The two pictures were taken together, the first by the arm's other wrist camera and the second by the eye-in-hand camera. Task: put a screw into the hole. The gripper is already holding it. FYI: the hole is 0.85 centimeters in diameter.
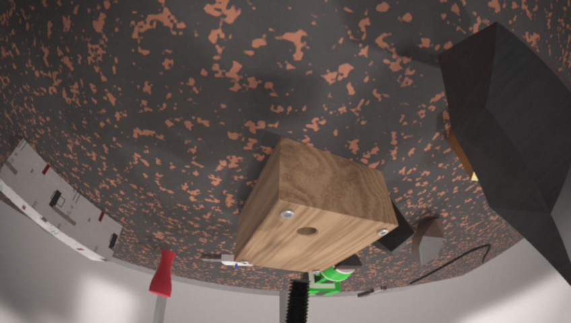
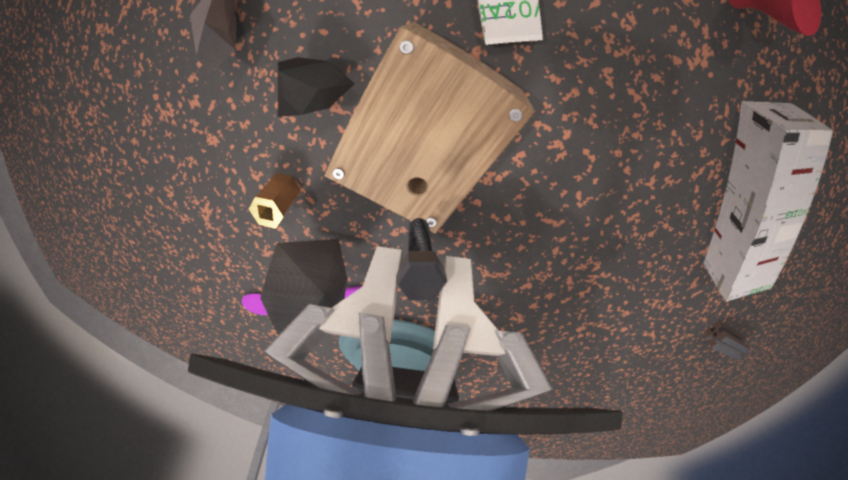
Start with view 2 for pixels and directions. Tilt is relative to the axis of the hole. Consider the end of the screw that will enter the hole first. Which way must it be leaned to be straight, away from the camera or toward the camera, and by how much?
Toward the camera, 16°
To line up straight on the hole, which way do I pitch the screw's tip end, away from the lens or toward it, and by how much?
Toward the lens, 16°
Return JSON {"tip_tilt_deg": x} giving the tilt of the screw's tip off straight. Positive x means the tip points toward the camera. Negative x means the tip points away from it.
{"tip_tilt_deg": -16}
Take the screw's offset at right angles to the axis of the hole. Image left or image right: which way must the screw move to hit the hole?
Image left
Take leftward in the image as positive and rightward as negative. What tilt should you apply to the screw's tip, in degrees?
-5°
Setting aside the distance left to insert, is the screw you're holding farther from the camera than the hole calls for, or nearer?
Farther
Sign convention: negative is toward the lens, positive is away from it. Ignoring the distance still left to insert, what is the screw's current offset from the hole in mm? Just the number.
4.1
